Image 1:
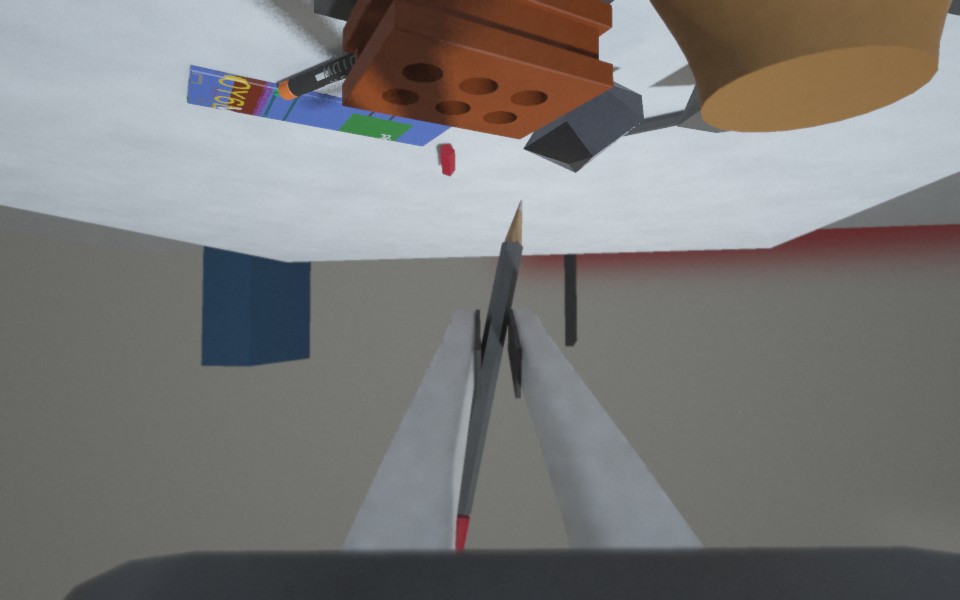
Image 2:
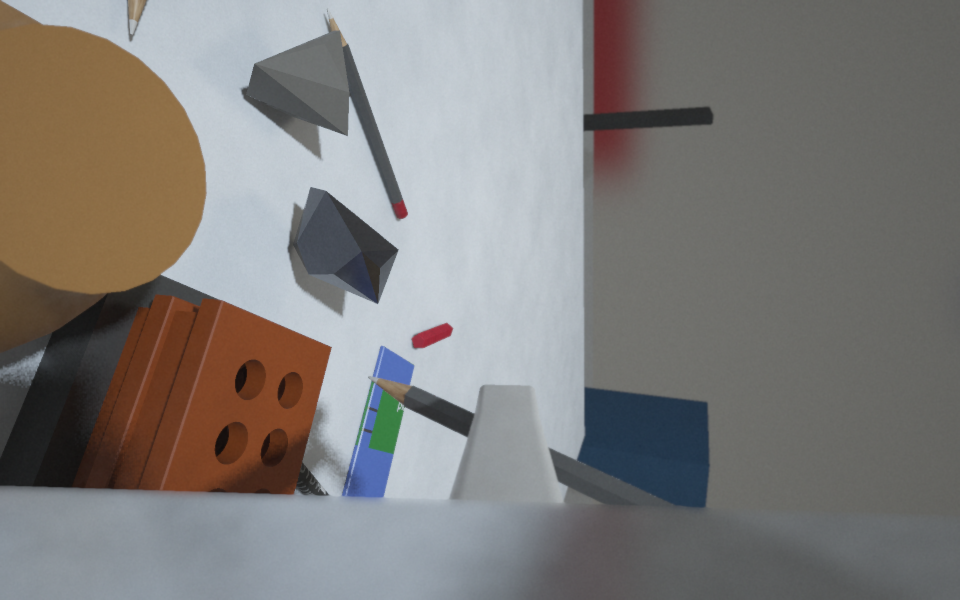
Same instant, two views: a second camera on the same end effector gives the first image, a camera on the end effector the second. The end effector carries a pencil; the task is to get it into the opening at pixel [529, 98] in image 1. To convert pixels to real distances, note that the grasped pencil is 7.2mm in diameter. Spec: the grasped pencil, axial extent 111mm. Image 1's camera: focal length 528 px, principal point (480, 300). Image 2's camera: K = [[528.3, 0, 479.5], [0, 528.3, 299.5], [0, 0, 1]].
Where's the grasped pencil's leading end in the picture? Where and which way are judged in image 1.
(521, 200)
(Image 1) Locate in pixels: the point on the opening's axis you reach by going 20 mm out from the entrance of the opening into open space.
(529, 163)
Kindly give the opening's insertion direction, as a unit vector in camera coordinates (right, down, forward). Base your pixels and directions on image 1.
[0.00, -1.00, 0.04]
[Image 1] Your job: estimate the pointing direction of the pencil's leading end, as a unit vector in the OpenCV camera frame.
[0.20, -0.96, 0.20]
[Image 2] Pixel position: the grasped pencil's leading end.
(368, 376)
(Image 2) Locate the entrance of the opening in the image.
(250, 379)
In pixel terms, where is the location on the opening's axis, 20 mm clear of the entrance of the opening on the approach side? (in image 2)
(309, 388)
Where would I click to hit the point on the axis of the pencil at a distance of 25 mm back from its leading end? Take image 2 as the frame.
(437, 409)
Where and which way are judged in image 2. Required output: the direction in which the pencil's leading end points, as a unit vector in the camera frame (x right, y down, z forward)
[-0.84, -0.29, 0.45]
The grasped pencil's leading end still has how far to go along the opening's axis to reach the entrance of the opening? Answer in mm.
27.4 mm
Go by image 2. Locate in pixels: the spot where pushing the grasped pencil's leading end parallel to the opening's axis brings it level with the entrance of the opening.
(293, 366)
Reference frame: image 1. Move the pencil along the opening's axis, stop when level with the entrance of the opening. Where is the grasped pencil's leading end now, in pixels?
(520, 119)
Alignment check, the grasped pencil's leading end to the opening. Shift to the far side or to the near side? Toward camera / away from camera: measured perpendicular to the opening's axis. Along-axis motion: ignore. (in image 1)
near side
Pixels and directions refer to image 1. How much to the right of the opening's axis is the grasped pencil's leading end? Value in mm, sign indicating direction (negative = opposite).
-2.7
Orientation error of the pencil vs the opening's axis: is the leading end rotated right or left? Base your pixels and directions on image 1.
right
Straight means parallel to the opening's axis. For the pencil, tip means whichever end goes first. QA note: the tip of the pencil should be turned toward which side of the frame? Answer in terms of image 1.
Left
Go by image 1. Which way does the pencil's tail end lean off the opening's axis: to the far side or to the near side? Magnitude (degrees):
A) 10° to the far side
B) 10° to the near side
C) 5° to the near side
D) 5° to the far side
B
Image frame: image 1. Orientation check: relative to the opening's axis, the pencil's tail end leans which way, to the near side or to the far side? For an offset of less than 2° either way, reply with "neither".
near side
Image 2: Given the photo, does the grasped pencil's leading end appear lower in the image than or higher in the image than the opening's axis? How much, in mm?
5.4 mm higher
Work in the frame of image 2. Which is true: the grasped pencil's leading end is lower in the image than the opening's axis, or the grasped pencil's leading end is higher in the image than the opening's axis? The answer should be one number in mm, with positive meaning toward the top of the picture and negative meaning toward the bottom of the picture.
5.4
